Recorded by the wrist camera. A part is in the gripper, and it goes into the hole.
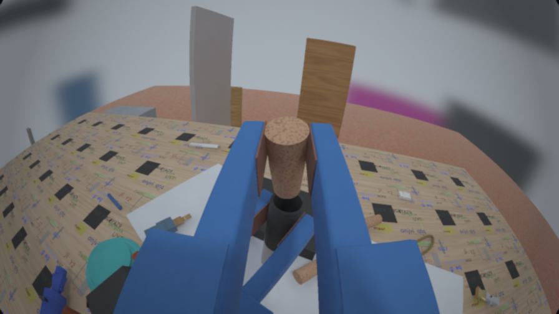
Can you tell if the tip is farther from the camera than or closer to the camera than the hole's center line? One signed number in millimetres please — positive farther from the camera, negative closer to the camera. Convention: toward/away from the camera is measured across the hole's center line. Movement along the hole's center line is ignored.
0.3
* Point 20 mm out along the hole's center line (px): (293, 176)
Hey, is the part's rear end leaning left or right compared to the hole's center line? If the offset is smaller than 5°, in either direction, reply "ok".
Left
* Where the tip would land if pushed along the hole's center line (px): (284, 200)
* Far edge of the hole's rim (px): (289, 191)
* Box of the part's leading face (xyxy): [273, 176, 300, 198]
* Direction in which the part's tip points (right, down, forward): [0.03, 0.69, 0.73]
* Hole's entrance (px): (287, 201)
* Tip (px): (287, 187)
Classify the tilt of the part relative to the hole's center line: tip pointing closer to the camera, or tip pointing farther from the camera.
Farther
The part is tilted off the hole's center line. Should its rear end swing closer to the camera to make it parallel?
No
